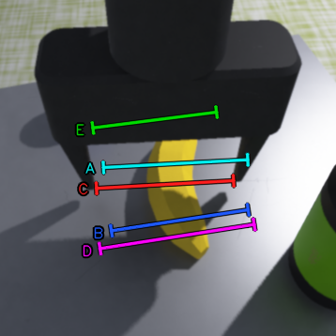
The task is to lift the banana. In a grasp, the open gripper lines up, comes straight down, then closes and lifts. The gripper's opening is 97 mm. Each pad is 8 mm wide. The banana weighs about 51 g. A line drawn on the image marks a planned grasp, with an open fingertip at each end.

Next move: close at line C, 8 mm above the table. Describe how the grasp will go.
It's held firmly, and lifts cleanly.
